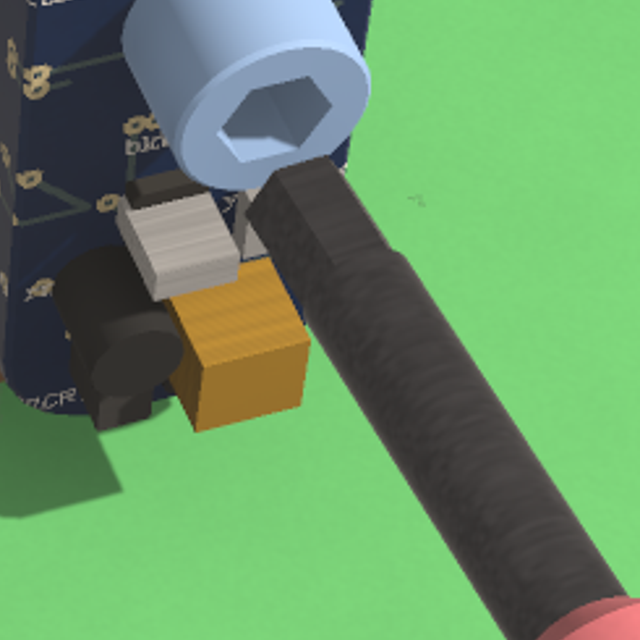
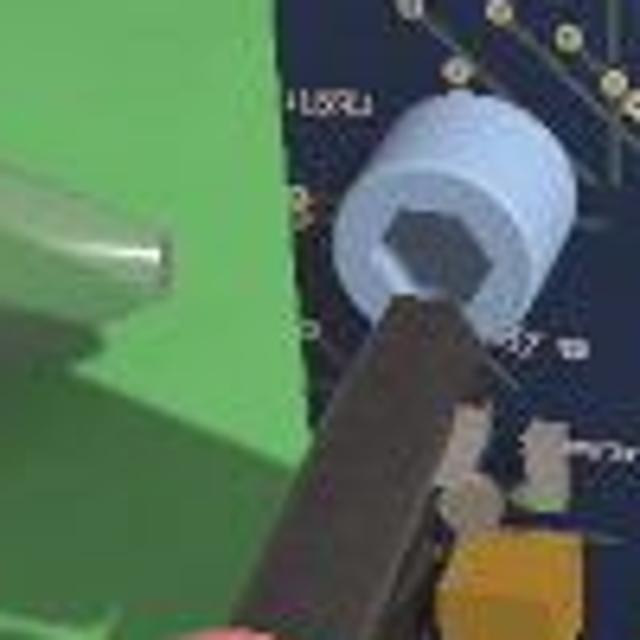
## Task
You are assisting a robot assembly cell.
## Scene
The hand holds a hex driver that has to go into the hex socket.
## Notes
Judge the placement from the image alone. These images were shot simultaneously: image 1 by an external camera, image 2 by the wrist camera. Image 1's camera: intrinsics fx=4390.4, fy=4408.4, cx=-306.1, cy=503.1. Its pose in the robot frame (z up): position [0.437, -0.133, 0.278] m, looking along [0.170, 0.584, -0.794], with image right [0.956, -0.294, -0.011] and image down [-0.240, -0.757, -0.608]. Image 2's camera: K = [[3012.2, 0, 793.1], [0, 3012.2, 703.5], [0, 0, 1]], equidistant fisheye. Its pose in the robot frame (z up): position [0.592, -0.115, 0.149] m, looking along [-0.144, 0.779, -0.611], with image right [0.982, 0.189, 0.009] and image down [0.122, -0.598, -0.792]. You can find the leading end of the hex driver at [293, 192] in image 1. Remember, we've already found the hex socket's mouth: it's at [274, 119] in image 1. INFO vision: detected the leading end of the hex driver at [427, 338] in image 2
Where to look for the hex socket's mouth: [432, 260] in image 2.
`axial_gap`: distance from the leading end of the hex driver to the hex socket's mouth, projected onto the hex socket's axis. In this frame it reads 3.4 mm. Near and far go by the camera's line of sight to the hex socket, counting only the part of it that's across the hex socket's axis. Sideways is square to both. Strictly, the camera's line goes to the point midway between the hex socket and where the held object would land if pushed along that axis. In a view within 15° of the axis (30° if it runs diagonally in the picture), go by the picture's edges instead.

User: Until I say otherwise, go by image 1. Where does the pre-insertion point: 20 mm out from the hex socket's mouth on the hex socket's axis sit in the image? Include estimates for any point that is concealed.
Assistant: [384, 329]
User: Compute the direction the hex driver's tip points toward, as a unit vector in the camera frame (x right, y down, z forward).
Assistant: [-0.36, -0.72, 0.59]
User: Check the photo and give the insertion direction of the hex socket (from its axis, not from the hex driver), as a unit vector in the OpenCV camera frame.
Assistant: [-0.29, -0.76, 0.58]
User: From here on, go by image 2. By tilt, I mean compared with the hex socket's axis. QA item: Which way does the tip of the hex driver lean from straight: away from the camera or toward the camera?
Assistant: The tip leans 3° away from the camera.
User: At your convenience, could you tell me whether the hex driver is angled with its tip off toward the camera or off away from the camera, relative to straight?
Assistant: Away
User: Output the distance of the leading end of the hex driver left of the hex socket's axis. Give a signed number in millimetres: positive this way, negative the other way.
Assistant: -2
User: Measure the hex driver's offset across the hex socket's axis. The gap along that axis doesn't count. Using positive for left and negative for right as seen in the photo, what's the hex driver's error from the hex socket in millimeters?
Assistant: -2 mm
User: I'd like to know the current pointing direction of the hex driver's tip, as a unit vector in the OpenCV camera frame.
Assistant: [0.12, -0.58, 0.80]
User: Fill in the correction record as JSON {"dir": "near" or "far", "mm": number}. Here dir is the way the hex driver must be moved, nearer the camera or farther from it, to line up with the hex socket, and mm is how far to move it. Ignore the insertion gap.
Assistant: {"dir": "near", "mm": 3}
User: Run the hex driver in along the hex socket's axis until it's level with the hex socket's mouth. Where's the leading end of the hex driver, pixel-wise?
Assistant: [441, 314]
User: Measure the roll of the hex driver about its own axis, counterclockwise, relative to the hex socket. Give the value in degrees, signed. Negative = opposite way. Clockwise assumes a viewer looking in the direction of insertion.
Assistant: 0
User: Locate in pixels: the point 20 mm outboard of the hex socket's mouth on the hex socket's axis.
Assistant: [341, 413]
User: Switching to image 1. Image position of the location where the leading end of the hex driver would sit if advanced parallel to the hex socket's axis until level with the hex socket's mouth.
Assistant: [275, 158]
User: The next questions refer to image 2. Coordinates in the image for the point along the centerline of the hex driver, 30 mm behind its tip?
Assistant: [317, 583]
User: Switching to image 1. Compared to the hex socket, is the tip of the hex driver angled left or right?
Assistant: Left.
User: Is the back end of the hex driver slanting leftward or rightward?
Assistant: It slants rightward.
